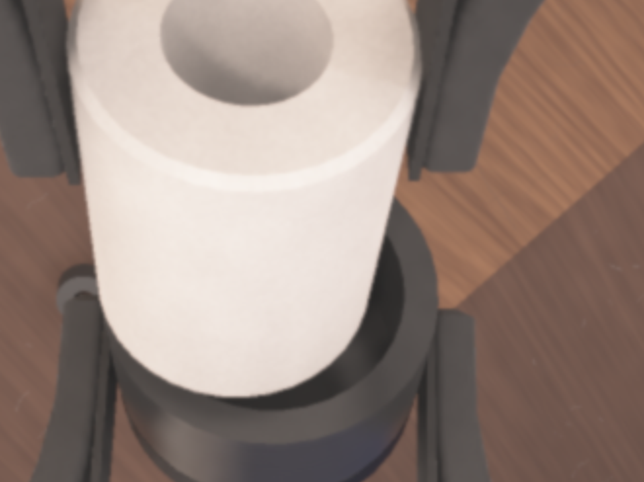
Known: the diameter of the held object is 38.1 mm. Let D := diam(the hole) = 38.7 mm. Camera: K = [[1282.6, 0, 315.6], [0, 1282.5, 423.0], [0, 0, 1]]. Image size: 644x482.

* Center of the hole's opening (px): [271, 287]
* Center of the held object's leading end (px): [234, 274]
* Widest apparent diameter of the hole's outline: 268 px
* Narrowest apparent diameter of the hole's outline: 235 px
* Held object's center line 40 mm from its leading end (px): [244, 91]
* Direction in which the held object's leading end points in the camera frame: [-0.08, 0.41, 0.91]
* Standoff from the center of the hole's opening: 3.7 mm
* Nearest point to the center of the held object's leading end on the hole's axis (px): [271, 274]
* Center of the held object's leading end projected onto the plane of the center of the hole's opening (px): [234, 287]
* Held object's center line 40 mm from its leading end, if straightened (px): [230, 99]
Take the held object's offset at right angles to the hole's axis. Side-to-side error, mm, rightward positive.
-5.2 mm
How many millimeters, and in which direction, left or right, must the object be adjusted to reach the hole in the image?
5.2 mm, right
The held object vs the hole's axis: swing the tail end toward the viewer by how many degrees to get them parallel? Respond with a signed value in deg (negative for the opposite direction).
1
